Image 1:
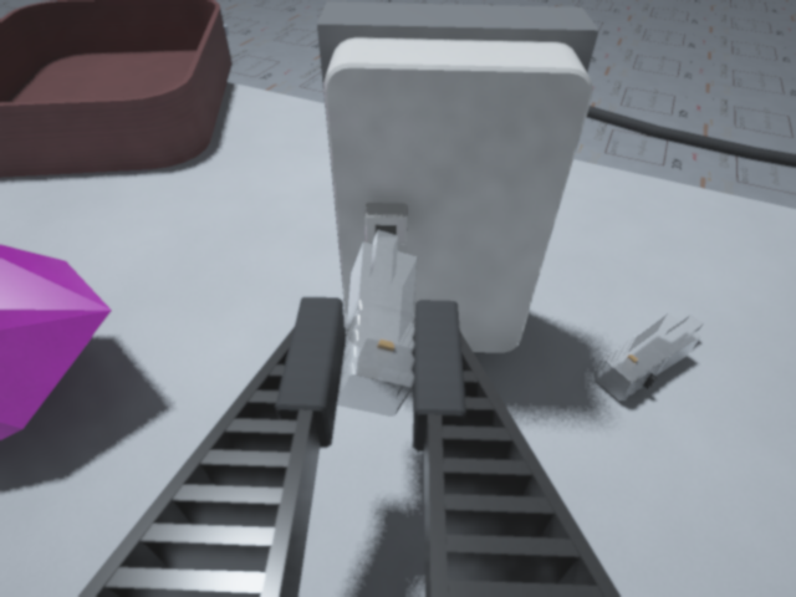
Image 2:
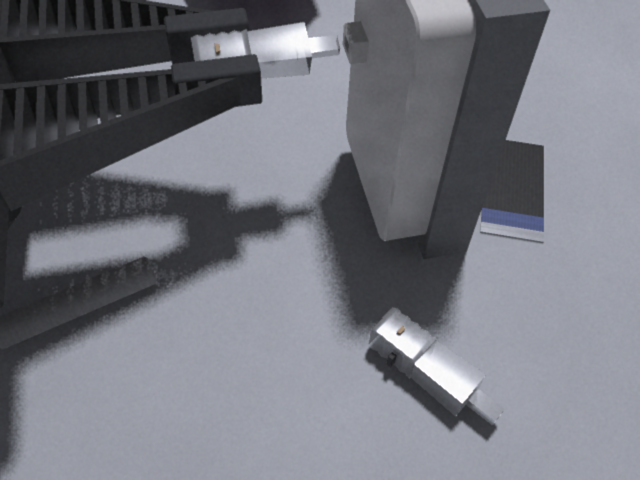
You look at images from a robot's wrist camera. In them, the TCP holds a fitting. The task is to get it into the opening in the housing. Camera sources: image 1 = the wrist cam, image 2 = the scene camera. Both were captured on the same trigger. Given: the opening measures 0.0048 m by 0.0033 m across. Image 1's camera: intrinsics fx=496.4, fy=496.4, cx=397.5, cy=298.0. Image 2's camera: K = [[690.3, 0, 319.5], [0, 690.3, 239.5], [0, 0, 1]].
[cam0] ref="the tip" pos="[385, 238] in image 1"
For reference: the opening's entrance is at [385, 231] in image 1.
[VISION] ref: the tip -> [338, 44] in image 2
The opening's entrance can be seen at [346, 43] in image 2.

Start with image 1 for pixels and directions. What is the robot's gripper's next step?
Roll the fitting 18.3° anticlockwise, as seen from its rear end. Then slide it straight in.

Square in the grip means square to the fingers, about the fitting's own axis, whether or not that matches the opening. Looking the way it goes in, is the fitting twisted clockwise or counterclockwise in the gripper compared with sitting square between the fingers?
It's twisted clockwise in the gripper.

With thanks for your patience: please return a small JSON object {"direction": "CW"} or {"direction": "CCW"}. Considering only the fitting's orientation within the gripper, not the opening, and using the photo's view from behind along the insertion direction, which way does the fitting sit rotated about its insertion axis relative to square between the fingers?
{"direction": "CW"}
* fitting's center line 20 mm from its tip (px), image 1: [380, 305]
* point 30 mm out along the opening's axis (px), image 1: [377, 336]
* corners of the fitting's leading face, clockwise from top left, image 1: [377, 229], [398, 235], [393, 246], [373, 240]
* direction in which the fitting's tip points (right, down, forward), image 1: [0.03, -0.71, 0.70]
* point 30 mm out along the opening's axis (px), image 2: [240, 56]
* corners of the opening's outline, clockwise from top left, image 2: [344, 33], [349, 44], [348, 54], [344, 43]
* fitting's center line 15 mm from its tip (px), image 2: [285, 51]
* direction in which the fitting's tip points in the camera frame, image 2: [0.98, -0.16, 0.14]
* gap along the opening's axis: 2.5 mm
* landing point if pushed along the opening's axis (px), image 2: [346, 43]
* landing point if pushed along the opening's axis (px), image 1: [386, 230]
